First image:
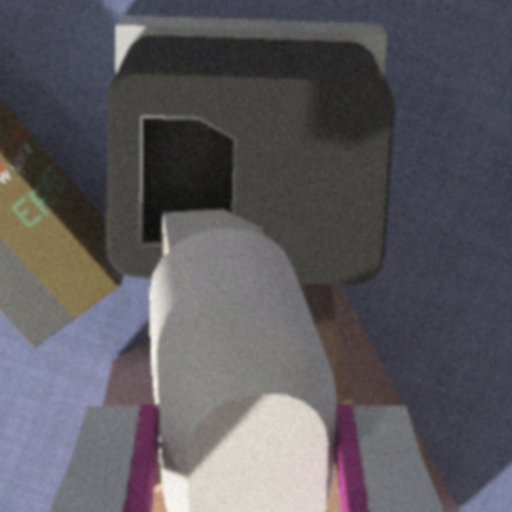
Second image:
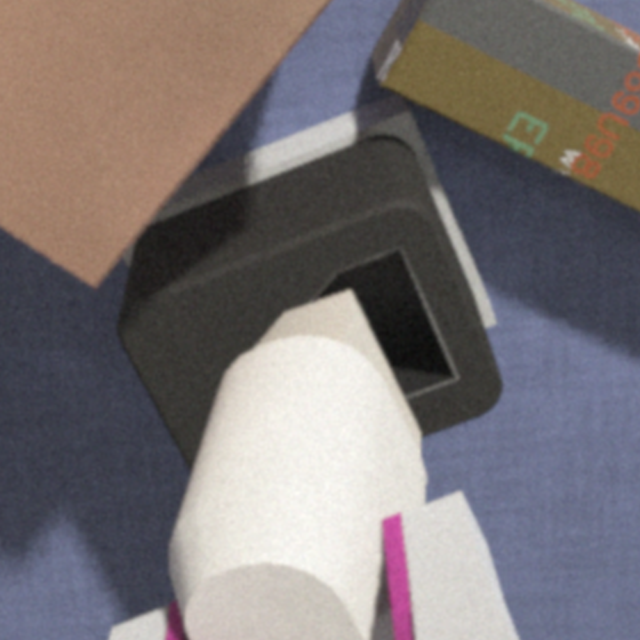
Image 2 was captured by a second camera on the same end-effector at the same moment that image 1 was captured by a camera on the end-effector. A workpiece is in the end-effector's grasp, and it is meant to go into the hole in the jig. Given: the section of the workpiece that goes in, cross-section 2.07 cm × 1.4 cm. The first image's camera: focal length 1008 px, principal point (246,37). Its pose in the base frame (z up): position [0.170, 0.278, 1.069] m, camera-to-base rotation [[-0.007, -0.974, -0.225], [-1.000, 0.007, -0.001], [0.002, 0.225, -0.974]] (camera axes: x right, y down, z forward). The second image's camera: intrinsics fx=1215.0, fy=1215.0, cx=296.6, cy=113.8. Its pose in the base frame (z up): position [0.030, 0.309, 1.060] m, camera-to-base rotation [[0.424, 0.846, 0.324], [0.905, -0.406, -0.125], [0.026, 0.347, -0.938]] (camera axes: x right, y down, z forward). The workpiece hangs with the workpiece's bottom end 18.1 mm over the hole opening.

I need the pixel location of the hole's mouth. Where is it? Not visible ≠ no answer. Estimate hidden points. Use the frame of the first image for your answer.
(187,182)
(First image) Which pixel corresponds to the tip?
(213,275)
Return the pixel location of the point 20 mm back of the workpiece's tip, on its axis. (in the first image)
(230,355)
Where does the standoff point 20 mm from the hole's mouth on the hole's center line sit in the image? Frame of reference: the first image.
(179,234)
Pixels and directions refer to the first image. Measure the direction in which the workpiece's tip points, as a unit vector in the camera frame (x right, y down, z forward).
[-0.14, -0.27, 0.95]
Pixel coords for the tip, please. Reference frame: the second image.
(332,379)
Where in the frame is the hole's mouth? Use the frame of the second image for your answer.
(378,333)
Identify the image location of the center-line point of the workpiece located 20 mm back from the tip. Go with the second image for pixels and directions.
(314,488)
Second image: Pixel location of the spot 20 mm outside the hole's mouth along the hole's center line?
(393,421)
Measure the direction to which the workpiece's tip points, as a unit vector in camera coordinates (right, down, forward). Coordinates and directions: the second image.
[0.12, -0.36, 0.93]
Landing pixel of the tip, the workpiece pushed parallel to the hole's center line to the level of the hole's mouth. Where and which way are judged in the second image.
(325,304)
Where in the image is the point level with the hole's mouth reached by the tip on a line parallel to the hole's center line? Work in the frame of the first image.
(216,224)
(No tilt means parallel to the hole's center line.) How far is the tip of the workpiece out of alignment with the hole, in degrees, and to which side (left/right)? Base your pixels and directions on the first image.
8 degrees, left
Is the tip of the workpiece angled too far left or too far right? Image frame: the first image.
Too far left
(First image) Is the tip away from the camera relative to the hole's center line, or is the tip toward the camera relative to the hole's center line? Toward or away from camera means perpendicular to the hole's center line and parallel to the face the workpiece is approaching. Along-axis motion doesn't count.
Away
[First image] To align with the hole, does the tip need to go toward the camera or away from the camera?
Toward
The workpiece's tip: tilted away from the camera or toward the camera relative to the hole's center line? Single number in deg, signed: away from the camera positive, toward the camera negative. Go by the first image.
-2
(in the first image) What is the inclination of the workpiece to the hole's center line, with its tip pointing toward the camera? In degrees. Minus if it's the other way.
2
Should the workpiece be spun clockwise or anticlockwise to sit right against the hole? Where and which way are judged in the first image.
clockwise
